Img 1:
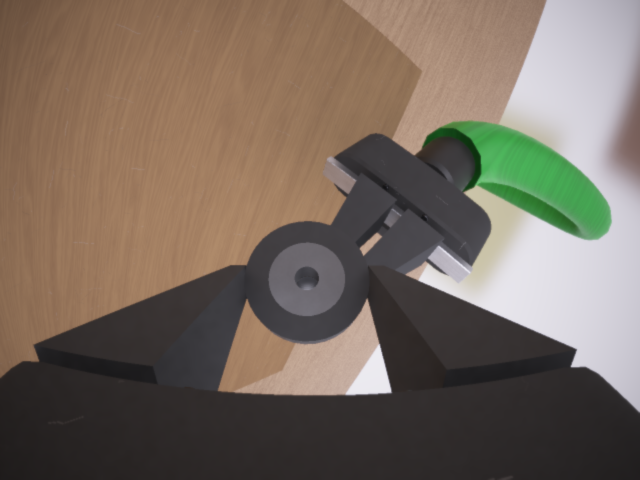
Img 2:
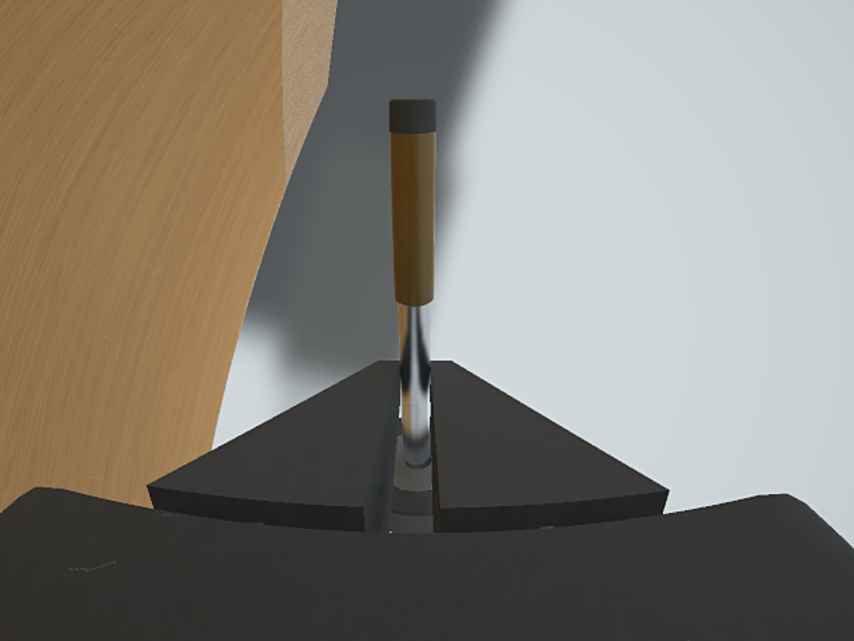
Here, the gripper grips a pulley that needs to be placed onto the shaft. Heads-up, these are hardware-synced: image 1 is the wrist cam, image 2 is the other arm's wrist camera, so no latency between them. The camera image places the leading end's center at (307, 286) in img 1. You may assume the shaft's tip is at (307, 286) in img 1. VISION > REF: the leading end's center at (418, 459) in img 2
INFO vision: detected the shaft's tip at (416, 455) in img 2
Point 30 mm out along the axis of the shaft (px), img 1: (305, 266)
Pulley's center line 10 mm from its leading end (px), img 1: (306, 280)
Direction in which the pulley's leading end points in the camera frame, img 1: [-0.01, 0.38, 0.93]
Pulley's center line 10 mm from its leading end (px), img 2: (418, 476)
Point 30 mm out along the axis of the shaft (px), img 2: (417, 503)
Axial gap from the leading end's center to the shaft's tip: 3 mm
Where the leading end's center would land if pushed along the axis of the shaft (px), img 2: (418, 454)
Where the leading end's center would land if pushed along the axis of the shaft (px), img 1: (307, 288)
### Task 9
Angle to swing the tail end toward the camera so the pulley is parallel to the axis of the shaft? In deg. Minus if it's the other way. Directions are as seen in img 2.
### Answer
0
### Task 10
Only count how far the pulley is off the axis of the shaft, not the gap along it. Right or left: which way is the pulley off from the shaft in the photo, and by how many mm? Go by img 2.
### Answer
Right, 1 mm
